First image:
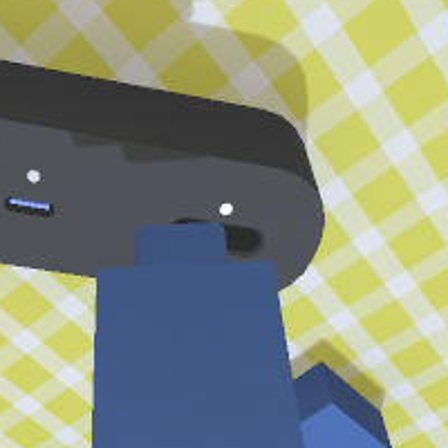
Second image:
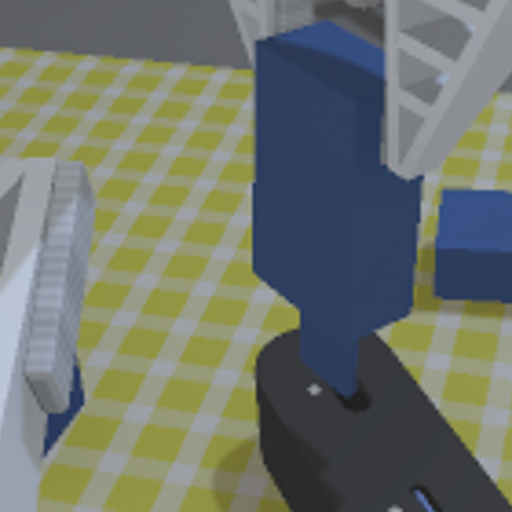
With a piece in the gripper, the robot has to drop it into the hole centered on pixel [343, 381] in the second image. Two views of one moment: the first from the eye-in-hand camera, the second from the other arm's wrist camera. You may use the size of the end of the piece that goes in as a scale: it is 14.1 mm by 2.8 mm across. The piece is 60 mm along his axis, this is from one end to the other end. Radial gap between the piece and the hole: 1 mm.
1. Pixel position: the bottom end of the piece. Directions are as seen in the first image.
[179, 230]
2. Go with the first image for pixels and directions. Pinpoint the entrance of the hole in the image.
[216, 237]
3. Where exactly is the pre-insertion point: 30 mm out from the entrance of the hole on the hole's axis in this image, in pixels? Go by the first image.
[233, 348]
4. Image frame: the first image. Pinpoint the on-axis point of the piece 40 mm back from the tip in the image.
[191, 421]
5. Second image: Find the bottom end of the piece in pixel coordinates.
[326, 374]
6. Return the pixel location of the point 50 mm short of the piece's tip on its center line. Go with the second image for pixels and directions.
[338, 118]
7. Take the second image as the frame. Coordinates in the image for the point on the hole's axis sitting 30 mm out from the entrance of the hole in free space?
[339, 249]
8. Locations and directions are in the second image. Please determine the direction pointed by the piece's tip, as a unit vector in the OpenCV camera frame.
[-0.04, 0.86, 0.51]
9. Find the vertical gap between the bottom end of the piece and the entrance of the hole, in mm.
12 mm
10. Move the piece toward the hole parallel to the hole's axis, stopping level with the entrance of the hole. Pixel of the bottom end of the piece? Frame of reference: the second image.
[328, 424]
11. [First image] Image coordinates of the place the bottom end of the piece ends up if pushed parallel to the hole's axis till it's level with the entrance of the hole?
[175, 191]
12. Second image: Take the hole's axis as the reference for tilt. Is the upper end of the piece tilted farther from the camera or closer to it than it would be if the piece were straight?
farther
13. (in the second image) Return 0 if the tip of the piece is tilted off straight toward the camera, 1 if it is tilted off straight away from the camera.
0
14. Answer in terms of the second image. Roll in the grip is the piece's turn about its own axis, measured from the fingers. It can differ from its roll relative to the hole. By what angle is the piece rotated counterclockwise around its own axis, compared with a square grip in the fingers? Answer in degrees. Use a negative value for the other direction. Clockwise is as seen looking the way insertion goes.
+1
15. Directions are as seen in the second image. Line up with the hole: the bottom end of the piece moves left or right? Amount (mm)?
right, 3 mm
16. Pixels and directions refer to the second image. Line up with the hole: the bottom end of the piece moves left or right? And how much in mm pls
right, 3 mm
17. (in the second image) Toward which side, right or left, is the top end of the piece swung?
right
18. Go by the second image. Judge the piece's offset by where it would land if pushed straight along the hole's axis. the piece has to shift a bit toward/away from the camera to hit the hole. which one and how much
away, 11 mm
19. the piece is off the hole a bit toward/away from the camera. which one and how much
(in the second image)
toward, 11 mm
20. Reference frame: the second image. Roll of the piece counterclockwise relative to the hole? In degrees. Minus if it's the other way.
+14
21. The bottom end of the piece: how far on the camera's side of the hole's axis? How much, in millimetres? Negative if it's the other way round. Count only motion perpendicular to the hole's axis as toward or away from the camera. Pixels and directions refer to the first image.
+10
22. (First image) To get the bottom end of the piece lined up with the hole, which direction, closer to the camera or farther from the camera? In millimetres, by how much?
farther, 10 mm
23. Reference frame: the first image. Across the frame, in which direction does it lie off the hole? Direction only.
left
